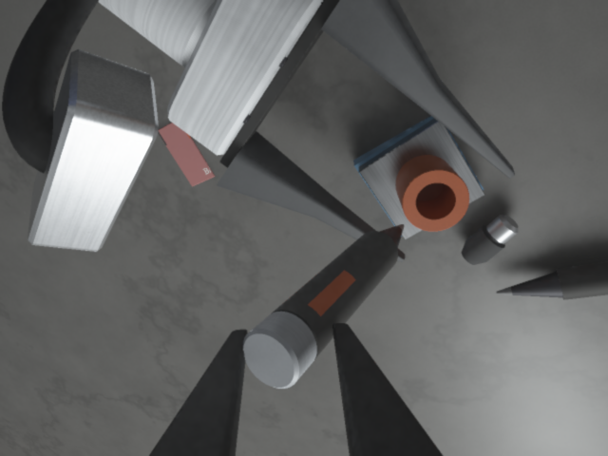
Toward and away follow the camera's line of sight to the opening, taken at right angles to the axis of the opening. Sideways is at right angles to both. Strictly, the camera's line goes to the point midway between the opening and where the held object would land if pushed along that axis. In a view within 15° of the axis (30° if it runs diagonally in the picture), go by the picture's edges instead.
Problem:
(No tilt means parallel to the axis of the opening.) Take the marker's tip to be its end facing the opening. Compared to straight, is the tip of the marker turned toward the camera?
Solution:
No

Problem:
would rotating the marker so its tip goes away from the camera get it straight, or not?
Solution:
no

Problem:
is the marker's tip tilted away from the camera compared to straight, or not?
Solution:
yes

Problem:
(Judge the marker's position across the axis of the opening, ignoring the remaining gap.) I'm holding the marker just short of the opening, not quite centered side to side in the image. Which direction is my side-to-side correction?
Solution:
Rightward.

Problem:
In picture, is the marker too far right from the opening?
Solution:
No

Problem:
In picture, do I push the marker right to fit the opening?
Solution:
Yes

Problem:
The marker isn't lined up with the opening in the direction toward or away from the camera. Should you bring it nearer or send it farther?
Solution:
Nearer

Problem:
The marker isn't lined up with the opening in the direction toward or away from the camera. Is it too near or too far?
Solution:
Too far

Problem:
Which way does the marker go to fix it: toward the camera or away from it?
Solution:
Toward the camera, 1.7 mm.

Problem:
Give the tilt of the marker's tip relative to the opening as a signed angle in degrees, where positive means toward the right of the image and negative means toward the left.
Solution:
+21.0°

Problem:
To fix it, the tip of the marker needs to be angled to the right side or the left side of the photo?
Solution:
It needs to be angled to the left side.

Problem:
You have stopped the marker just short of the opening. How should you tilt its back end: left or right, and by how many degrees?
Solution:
Right, 21.0°
